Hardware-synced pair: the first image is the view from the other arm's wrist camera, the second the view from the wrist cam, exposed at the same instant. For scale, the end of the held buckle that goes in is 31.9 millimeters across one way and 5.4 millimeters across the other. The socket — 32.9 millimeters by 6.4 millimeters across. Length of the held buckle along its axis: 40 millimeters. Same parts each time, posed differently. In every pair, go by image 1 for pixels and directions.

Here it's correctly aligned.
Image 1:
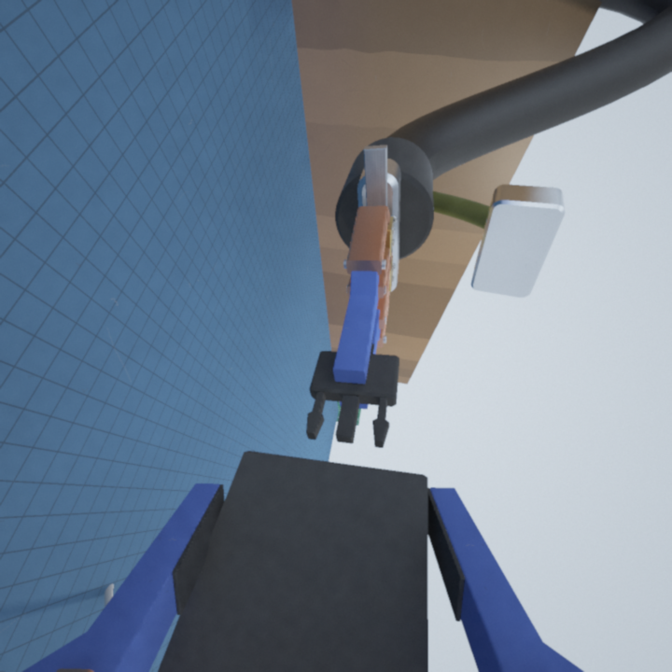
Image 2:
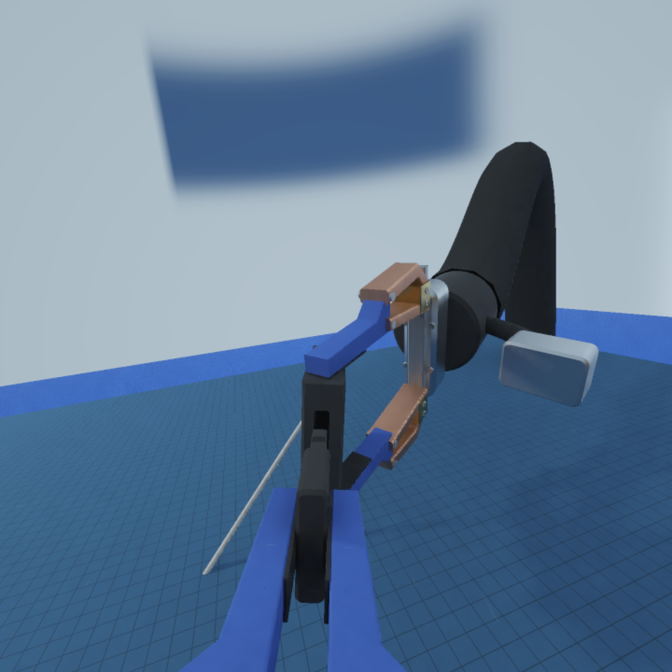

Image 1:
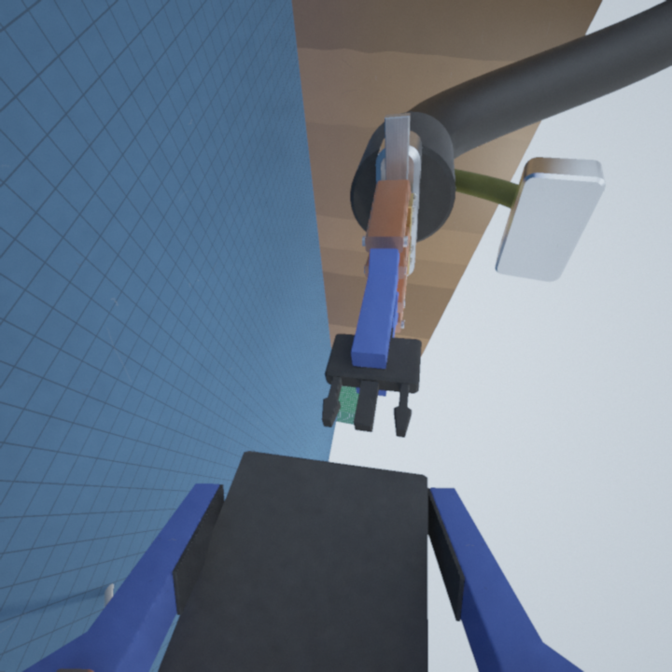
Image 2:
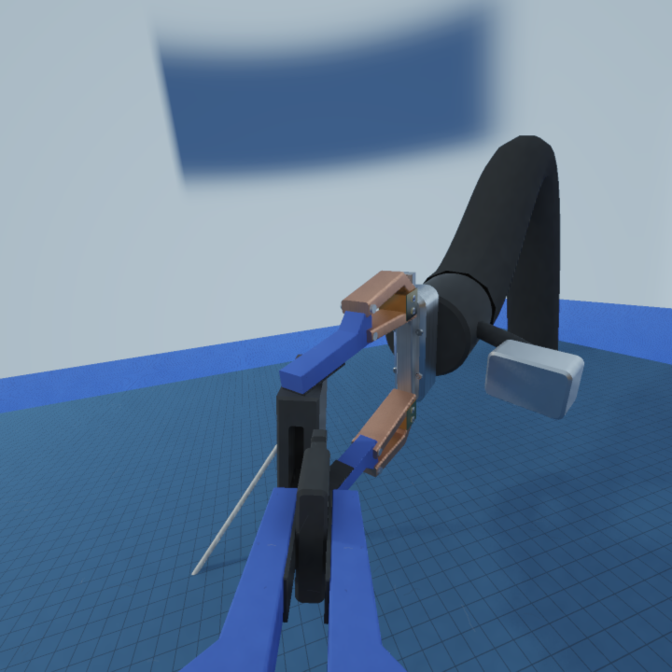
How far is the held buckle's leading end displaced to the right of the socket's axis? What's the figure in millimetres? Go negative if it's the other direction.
6
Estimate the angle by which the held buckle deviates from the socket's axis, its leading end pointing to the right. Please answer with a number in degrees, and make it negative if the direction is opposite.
-1
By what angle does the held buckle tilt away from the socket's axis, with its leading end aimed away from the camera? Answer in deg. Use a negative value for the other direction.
2

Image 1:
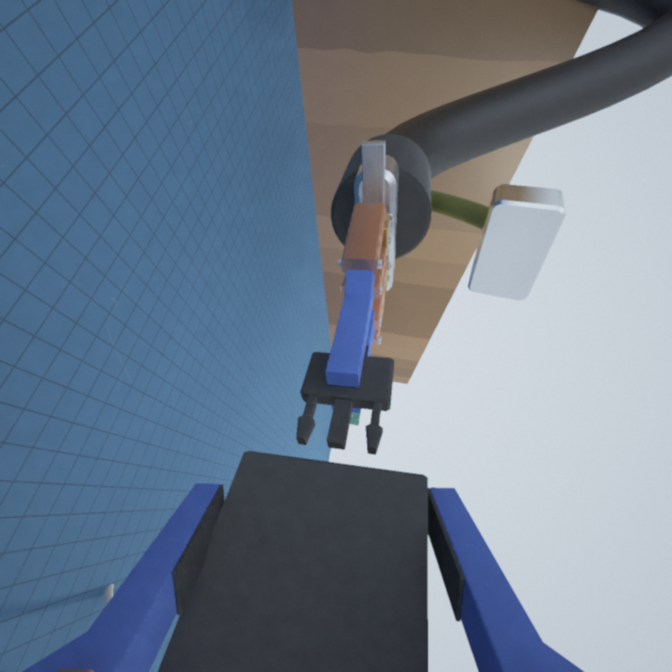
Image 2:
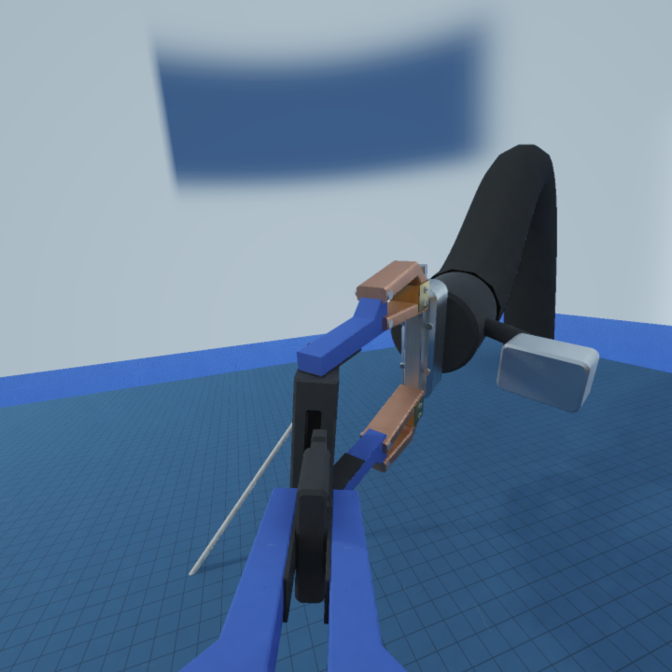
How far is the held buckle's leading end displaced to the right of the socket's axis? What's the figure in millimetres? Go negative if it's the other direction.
-3
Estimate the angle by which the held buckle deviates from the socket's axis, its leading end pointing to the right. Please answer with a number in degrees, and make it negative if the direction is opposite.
0
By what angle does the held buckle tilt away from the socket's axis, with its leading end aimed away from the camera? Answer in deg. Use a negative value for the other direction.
0

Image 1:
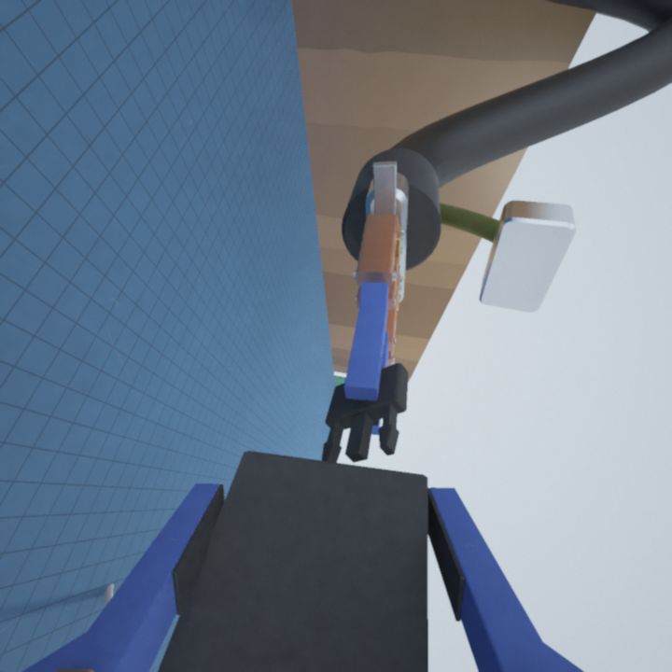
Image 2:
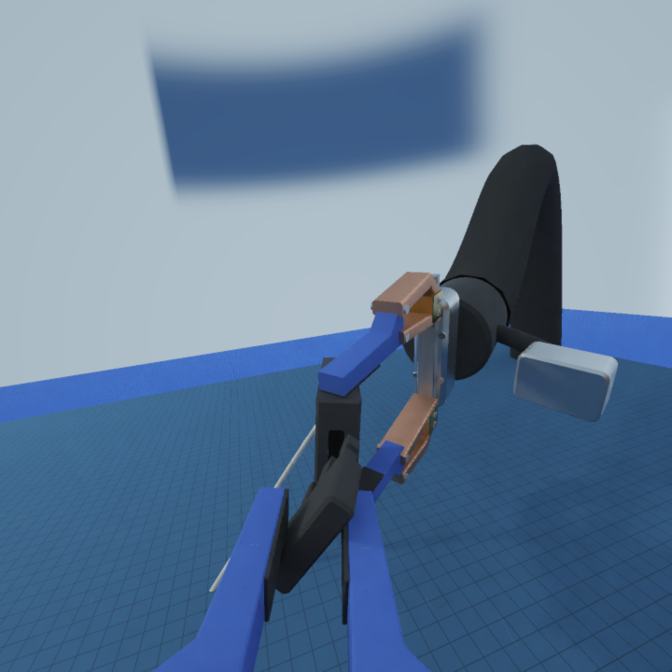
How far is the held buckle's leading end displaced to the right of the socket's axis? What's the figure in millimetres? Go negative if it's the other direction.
5
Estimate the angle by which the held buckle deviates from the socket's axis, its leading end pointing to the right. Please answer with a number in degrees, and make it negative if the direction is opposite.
-2
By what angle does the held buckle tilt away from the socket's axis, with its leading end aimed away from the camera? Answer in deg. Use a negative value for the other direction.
-10

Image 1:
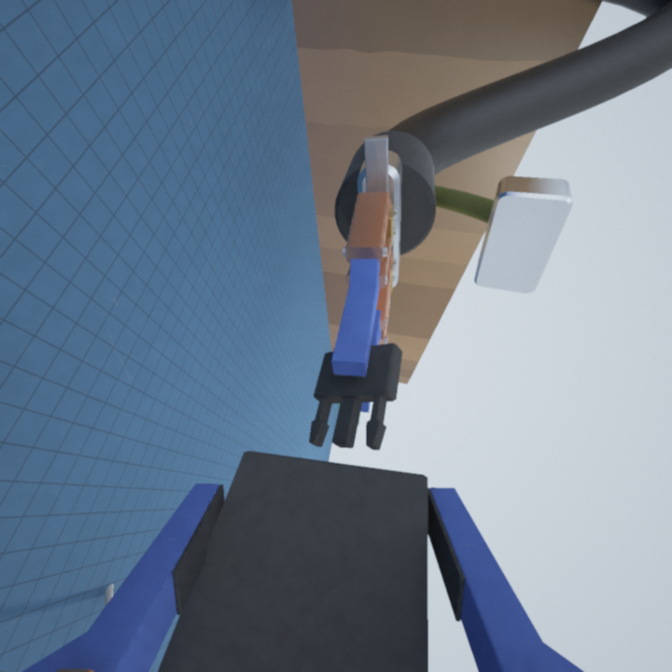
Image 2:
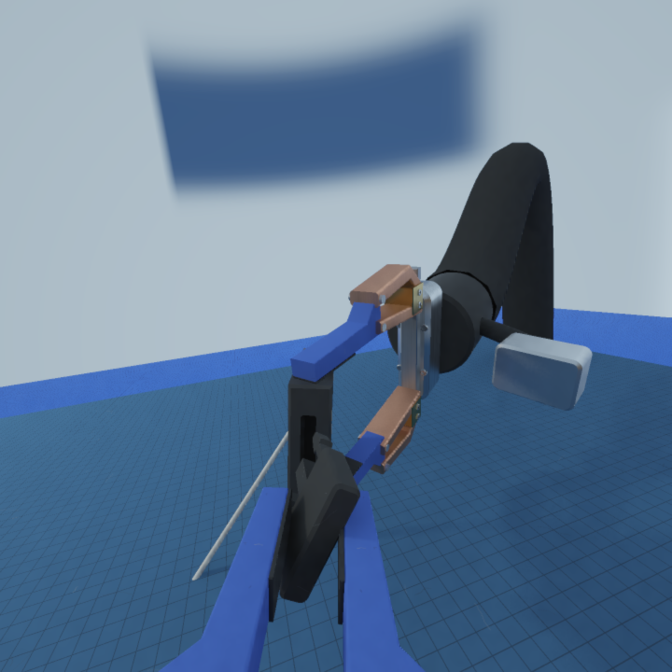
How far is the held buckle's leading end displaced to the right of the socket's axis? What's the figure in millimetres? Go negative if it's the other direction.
0
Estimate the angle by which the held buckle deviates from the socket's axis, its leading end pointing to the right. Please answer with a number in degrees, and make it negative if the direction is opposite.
-1
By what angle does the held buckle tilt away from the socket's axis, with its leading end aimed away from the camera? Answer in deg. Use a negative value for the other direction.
12

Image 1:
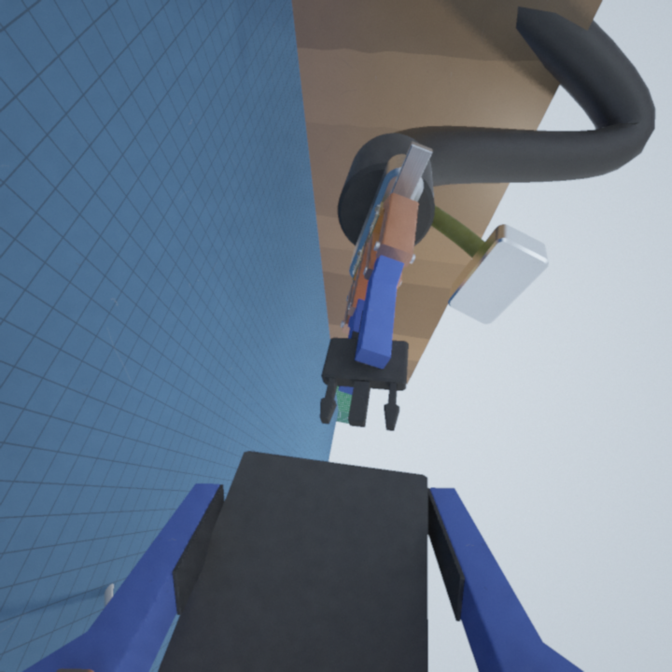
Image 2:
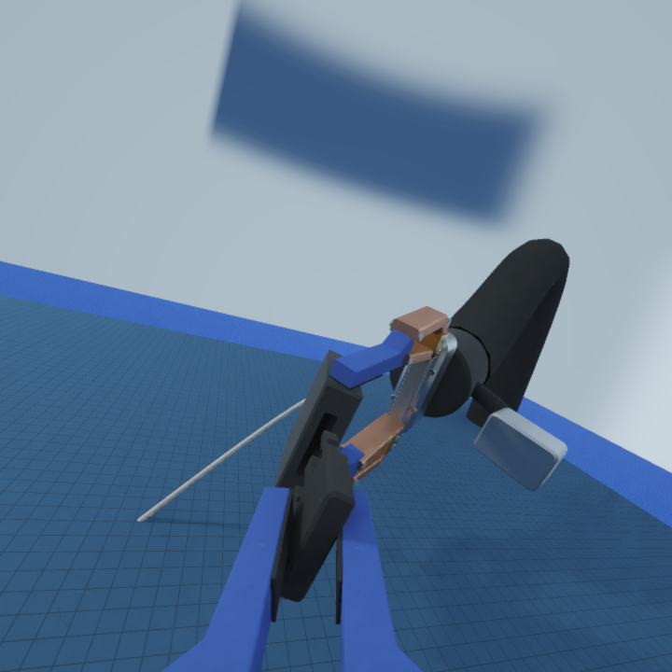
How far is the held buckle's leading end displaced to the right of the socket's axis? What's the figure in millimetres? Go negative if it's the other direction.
4
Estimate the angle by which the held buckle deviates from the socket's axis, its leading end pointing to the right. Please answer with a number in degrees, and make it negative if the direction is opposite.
0
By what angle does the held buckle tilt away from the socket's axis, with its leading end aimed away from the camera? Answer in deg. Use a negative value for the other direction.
4
